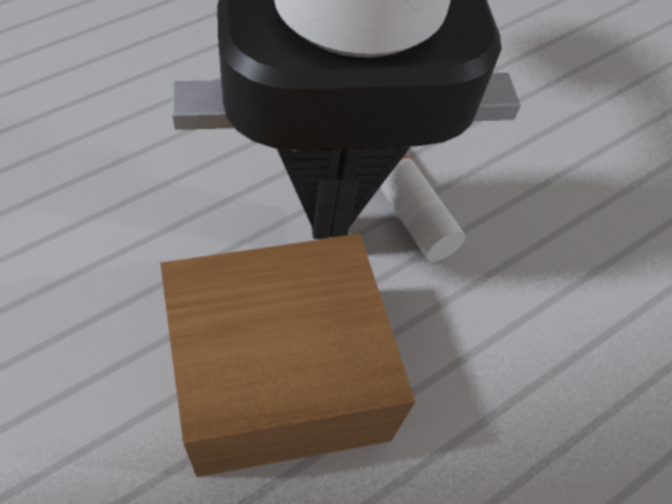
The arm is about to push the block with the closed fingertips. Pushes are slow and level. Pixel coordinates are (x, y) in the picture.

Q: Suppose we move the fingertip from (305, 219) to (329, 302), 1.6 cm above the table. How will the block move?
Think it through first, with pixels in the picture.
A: In the picture, it goes mostly down.
The center of mass is at (279, 354).
The push's line passes right of the center of mass.
Pushing down, right of the center of mass, turns it clockwise.
Answer: It slides, and turns clockwise by about 20° (seen from above).
